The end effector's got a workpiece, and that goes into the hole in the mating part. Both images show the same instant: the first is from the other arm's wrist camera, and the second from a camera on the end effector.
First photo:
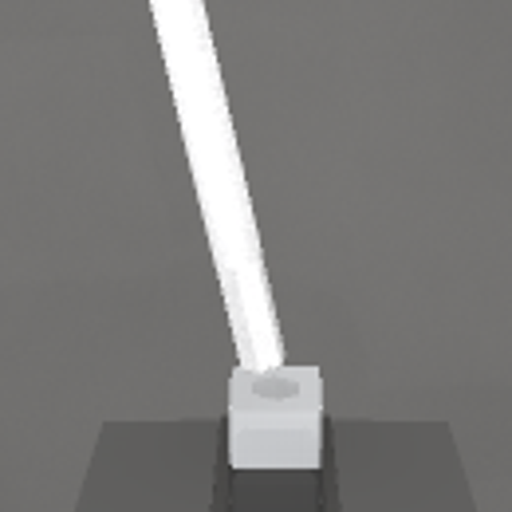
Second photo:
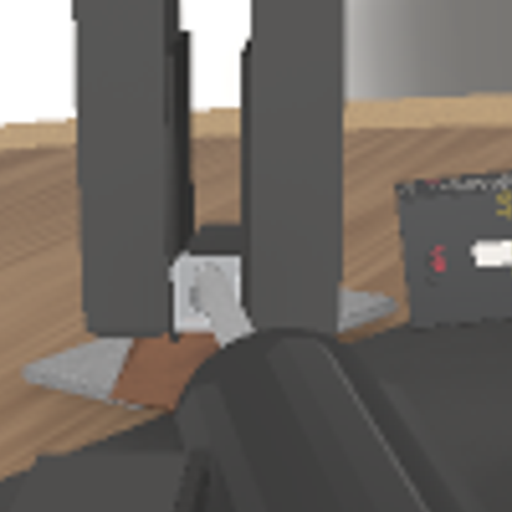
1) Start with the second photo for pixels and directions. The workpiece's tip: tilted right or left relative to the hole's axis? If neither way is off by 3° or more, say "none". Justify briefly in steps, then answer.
Tip at [209, 278]
50 mm back along its center line: [268, 407]
If it were straight, that would be at [159, 370]
The difference has a component of 107.3 px right
At about 10.05 px/mm, that's 107.3 / 10.05 = 10.7 mm
Its tail end leans asin(10.7 / 50) = 12° that way, so its tip points left
Final answer: left
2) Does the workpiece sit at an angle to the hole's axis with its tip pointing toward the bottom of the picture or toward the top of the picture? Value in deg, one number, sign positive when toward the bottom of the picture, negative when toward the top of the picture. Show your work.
Tip at [209, 278]
50 mm back along its center line: [268, 407]
If it were straight, that would be at [159, 370]
The difference has a component of 40.7 px toward the bottom of the picture
At about 9.79 px/mm, that's 40.7 / 9.79 = 4.2 mm
Its tail end leans asin(4.2 / 50) = 5° that way, so its tip points toward the top of the picture
Final answer: -5
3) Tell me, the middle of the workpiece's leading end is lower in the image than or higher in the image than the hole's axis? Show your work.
Tip at [209, 278], hole at [204, 296]
Gap along the axis ≈ 3.9 mm
Pushed straight in, it lands at [212, 273]
Its miss has a component of 23.6 px toward the top of the picture
Scale that way ≈ 7.54 px/mm
Offset = 23.6 / 7.54 = 3.1 mm
Final answer: higher
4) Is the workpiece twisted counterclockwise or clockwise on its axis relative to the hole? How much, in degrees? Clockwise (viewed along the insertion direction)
Can't tell exactly from this view: somewhere between 25° clockwise and 13° counterclockwise. A closer look or another angle would help.
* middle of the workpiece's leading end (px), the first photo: [264, 365]
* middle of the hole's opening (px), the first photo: [275, 388]
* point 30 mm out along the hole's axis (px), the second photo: [177, 347]
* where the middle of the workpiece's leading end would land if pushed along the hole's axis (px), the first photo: [264, 404]
